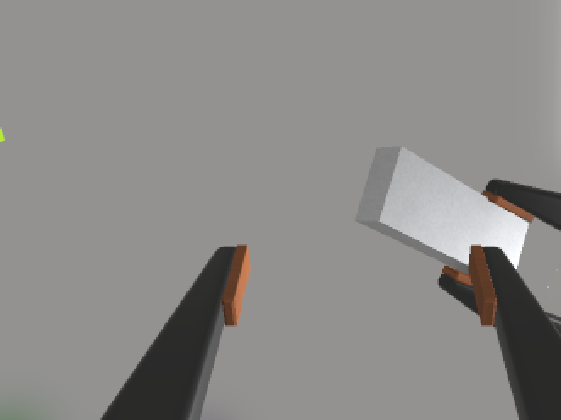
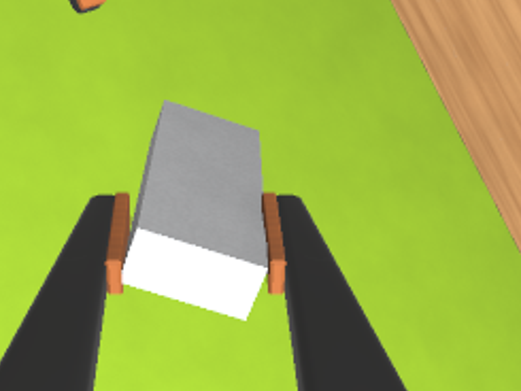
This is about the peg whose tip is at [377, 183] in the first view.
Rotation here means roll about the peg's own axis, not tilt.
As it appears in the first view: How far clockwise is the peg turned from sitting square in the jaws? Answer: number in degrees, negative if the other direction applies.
-18

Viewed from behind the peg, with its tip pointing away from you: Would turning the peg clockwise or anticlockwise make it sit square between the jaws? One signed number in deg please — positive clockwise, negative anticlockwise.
-18

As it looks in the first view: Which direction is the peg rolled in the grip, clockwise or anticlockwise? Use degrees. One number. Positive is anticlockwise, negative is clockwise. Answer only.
18

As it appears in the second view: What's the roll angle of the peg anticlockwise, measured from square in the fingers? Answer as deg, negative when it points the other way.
-18
